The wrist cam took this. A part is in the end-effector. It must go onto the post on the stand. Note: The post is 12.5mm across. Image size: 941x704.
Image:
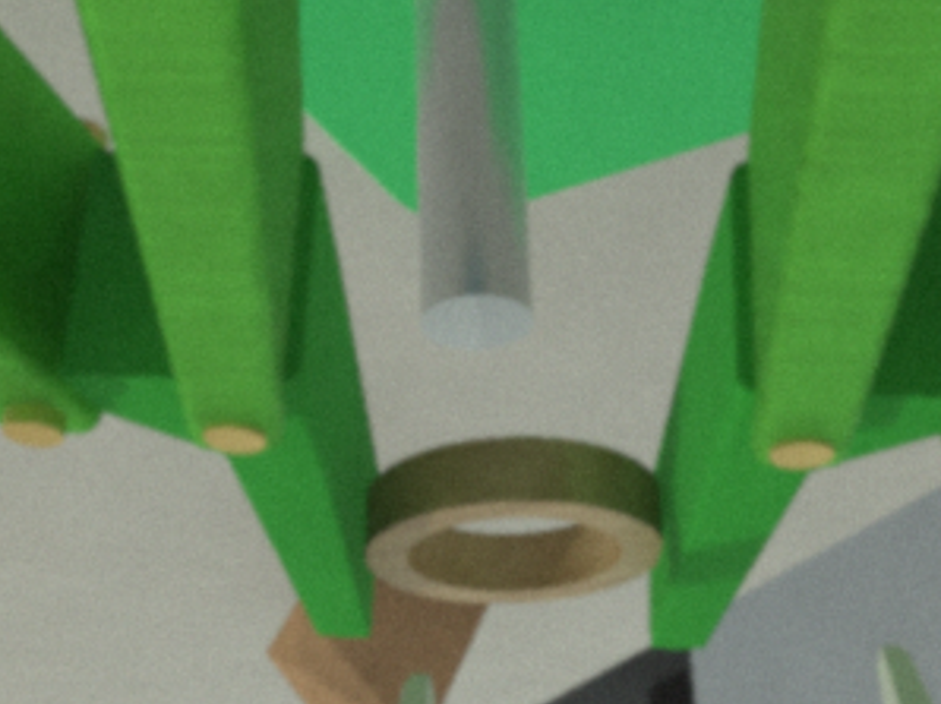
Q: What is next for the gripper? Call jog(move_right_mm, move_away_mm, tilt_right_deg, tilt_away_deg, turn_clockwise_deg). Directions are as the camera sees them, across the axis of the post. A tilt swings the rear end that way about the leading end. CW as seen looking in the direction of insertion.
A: jog(-3.1, -3.5, 0, 0, 0)
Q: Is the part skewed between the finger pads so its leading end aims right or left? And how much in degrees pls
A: left, 3.4°
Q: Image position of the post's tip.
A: [476, 323]
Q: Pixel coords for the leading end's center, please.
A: [512, 495]
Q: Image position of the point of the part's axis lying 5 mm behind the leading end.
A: [513, 539]
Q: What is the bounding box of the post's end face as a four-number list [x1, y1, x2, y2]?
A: [420, 295, 533, 349]
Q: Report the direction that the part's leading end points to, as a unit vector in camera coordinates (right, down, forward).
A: [-0.01, -0.93, 0.37]
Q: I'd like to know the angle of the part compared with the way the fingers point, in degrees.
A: 89.9°
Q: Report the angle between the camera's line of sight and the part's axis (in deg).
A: 67.7°
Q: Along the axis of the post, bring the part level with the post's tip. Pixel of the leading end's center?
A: [505, 337]
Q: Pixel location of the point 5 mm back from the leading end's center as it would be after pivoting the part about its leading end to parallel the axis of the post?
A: [513, 539]
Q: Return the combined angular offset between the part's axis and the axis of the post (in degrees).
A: 0.4°
